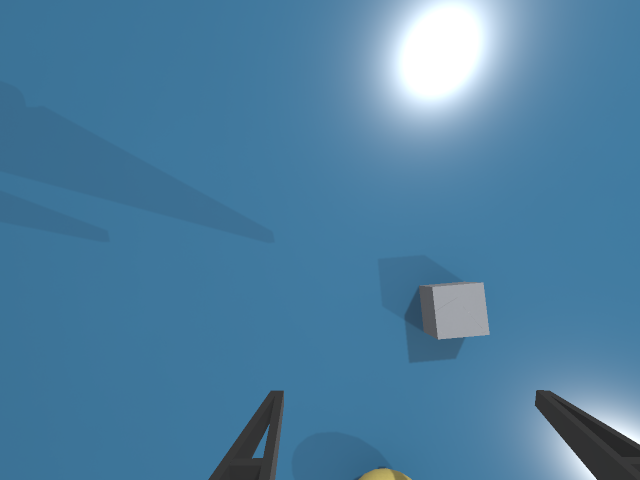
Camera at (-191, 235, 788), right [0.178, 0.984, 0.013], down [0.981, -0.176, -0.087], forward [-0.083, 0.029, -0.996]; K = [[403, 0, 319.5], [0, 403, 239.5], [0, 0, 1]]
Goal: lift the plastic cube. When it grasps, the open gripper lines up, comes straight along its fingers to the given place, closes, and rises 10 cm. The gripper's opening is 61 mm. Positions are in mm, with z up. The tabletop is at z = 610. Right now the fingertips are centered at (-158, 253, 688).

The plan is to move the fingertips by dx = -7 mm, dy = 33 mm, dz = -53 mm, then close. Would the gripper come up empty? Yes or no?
Yes
